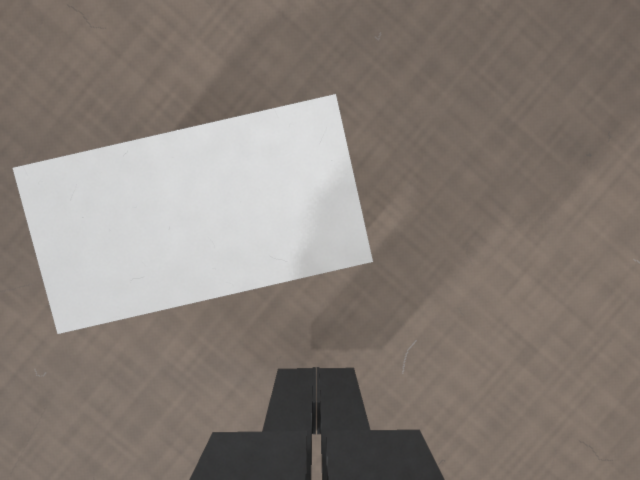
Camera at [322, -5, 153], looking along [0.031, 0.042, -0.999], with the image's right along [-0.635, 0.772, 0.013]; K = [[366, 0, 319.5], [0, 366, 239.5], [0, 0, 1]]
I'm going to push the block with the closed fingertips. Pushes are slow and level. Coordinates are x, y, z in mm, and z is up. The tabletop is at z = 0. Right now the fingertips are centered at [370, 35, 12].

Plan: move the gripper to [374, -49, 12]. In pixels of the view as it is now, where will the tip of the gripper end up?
[140, 255]

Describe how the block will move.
It slides, and turns clockwise by about 30° (seen from above).

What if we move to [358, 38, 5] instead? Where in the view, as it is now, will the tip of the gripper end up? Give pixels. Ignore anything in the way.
[339, 356]

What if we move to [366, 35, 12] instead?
[322, 372]
